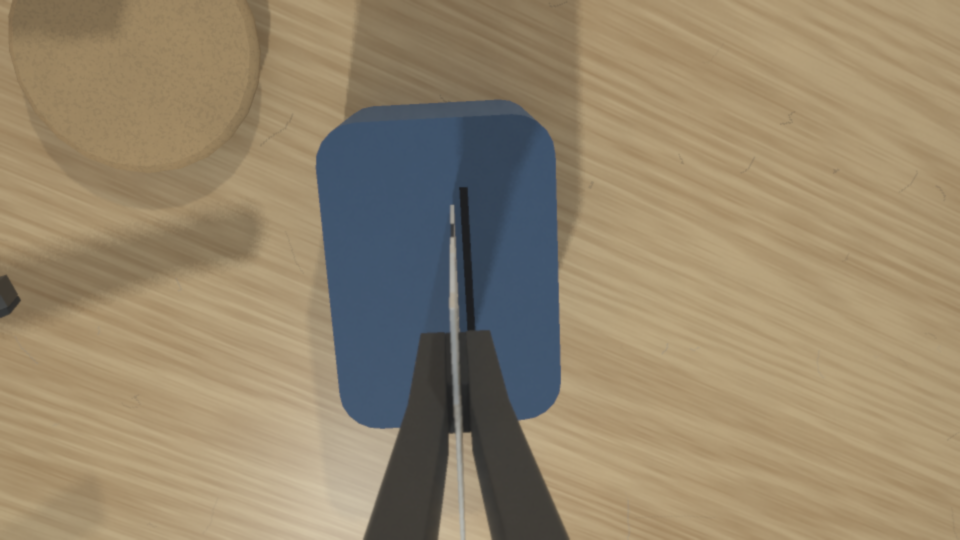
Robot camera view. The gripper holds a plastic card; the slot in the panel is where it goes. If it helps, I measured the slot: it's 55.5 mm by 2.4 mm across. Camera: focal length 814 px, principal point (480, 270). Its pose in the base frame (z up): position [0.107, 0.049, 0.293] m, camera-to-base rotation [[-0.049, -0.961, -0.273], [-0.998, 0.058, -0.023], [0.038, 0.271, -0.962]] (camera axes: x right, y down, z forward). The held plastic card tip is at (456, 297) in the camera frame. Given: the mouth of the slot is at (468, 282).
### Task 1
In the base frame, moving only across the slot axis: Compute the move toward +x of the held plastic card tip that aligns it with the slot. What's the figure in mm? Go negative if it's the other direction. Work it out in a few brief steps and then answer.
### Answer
Move to the right ≈ 3.8 mm, along [0.00, -1.00, 0.00]
Move away from the viewer ≈ -3.7 mm, along [-1.00, 0.00, 0.00]
x: 3.8 × 0.0 + -3.7 × -1.0 = 3.7 mm
Answer: 3.7
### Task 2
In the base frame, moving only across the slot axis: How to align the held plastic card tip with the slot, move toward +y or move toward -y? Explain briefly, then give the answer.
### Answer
Move to the right ≈ 3.8 mm, along [0.00, -1.00, 0.00]
Move away from the viewer ≈ -3.7 mm, along [-1.00, 0.00, 0.00]
y: 3.8 × -1.0 + -3.7 × 0.0 = -3.8 mm
Answer: -y
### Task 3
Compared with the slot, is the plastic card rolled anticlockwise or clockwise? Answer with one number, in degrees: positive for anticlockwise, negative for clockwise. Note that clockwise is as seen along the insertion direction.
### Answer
-1
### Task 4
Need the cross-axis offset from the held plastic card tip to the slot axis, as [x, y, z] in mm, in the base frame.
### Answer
[3.7, -3.8, 0.0]
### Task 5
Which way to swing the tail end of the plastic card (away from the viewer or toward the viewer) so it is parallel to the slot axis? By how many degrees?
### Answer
1 degree toward
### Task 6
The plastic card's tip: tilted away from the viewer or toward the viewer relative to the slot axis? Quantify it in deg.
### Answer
1 degree toward
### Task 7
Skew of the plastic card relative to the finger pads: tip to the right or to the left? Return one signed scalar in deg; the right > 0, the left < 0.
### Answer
1
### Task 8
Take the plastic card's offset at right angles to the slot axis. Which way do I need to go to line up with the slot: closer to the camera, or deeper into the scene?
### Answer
Closer to the camera.
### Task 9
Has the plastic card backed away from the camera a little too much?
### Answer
Yes
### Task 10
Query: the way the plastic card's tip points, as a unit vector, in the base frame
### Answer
[0.02, -0.01, -1.00]
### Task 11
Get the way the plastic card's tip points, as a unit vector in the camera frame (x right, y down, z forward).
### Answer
[-0.03, -0.29, 0.96]
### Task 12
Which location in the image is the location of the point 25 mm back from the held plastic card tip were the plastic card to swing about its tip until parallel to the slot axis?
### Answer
(457, 327)
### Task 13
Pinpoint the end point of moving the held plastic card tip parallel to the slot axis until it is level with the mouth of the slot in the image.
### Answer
(456, 295)
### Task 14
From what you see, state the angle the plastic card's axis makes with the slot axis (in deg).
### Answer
1
